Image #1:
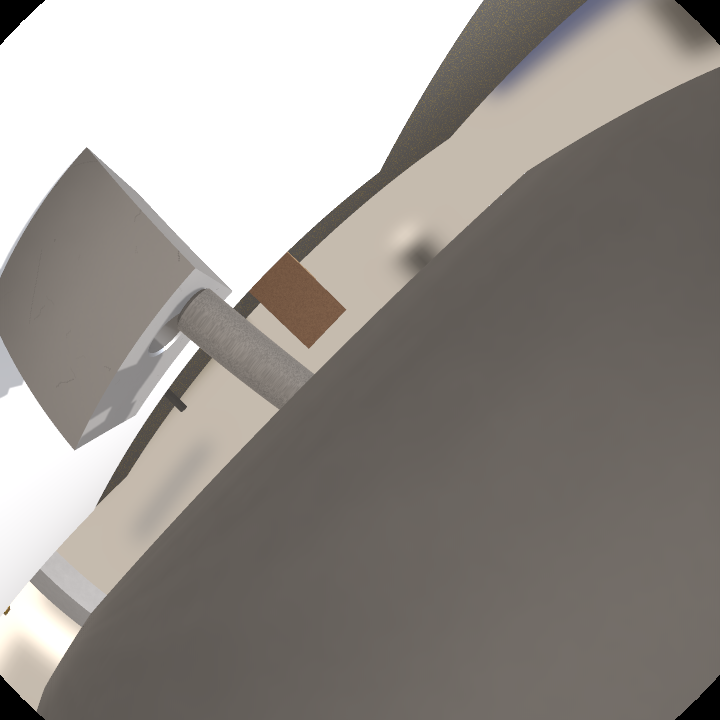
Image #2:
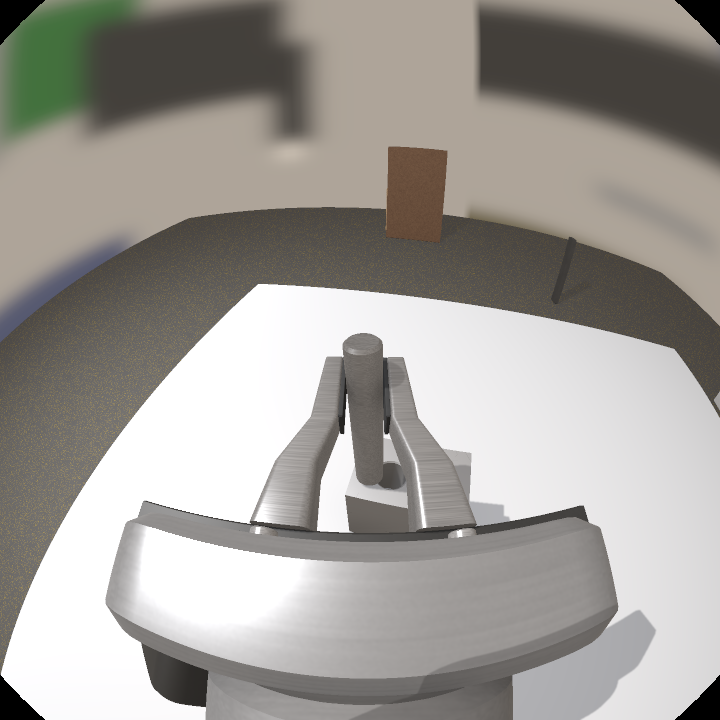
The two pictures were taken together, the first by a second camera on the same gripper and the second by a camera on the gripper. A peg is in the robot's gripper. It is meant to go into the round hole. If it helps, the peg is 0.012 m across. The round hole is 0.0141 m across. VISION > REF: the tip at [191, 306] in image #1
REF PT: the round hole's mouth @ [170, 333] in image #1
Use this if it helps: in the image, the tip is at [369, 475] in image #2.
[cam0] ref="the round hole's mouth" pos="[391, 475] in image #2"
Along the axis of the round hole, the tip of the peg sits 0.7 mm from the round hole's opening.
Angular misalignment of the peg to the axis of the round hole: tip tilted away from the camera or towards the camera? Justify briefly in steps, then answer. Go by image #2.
Tip at [369, 475]
50 mm back along its center line: [365, 391]
If it were straight, that would be at [372, 401]
The difference has a component of 10.2 px away from the camera
At about 2.24 px/mm, that's 10.2 / 2.24 = 4.6 mm
Its back end leans asin(4.6 / 50) = 5° that way, so its tip points towards the camera
Answer: towards

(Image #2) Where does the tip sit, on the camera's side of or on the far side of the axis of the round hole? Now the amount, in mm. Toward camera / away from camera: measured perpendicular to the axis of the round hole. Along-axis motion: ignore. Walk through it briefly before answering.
Image #2: tip at [369, 475], round hole at [391, 475]
Image #1: tip at [191, 306], round hole at [170, 333]
Let g be the gap along the axis, d the offset away from image #2's camera, and s the offset to the right in image #2
s ≈ -9.6 mm
In image #2 it looks -1.9 mm out along the axis: 0.48 g + 0.88 d + 0.06 s = -1.9
In image #1 it looks -1.1 mm out along the axis: 0.95 g + 0.28 d + 0.13 s = -1.1
Solving: g = 0.7 mm, d = -1.9 mm
Answer: camera's side, 1.9 mm

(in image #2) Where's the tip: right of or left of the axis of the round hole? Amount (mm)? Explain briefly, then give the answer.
Tip at [369, 475], round hole at [391, 475]
Gap along the axis ≈ 0.7 mm
Pushed straight in, it lands at [369, 476]
Its miss has a component of 21.3 px left
Scale that way ≈ 2.22 px/mm
Offset = 21.3 / 2.22 = 9.6 mm
Answer: left, 9.6 mm
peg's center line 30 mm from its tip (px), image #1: [288, 385]
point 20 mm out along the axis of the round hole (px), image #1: [225, 389]
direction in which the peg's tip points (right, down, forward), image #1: [-0.73, -0.61, -0.29]
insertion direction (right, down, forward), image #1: [-0.70, -0.68, -0.21]
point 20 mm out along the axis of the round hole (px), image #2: [395, 451]
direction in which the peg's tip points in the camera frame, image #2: [0.05, 0.83, 0.56]
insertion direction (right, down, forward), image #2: [0.00, 0.77, 0.64]
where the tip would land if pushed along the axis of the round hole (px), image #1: [189, 304]

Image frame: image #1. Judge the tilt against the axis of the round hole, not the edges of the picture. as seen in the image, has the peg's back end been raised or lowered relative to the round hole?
it's been raised.

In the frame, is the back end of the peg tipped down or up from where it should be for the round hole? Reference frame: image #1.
up
